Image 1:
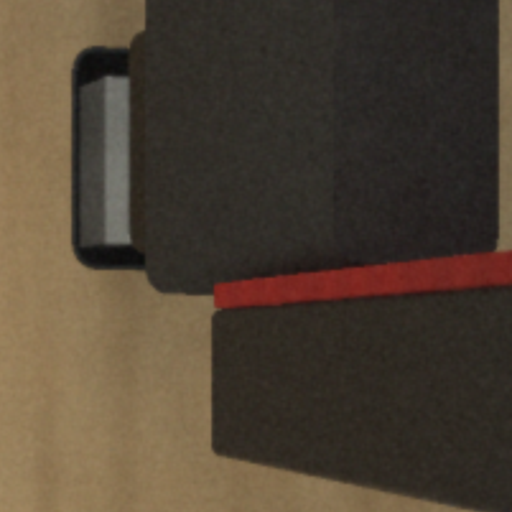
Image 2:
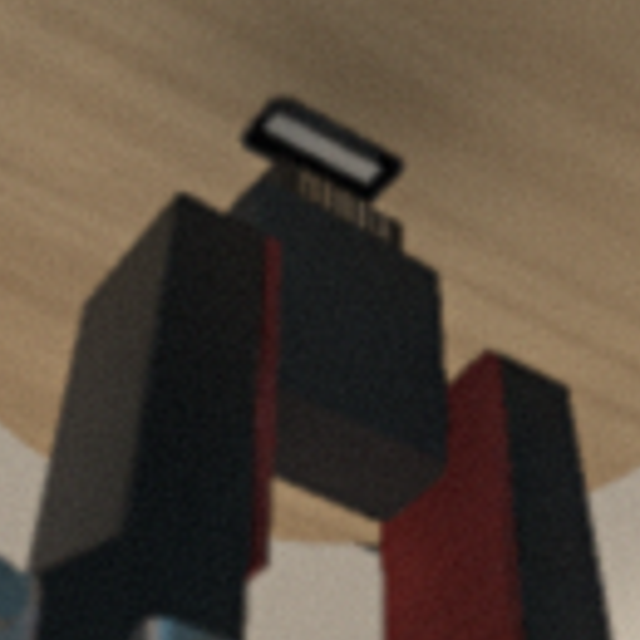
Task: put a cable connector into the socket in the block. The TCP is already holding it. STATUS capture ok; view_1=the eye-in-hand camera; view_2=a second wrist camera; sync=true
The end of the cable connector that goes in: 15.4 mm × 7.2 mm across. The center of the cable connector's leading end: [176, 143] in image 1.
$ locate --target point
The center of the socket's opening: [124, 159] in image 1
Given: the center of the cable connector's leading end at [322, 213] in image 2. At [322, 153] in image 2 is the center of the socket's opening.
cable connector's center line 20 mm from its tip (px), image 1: [318, 101]
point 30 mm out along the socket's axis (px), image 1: [327, 100]
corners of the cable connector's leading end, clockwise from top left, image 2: [277, 154], [408, 224], [365, 268], [235, 201]
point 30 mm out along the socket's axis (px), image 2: [322, 369]
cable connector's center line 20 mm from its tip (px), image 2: [321, 362]
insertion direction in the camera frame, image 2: [0.00, -0.63, 0.78]
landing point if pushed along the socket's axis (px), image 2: [322, 153]
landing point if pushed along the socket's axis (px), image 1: [124, 158]
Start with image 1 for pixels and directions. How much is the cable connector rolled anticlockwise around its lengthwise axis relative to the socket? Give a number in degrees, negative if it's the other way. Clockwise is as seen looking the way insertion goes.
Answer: 0
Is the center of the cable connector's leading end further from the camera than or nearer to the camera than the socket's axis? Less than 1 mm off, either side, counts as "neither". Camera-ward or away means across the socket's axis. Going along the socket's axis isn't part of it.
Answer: neither
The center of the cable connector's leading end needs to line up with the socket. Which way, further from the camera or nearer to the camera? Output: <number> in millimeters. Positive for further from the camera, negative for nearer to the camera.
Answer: 0.0
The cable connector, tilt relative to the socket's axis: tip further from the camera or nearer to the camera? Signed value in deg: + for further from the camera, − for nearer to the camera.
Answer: 0
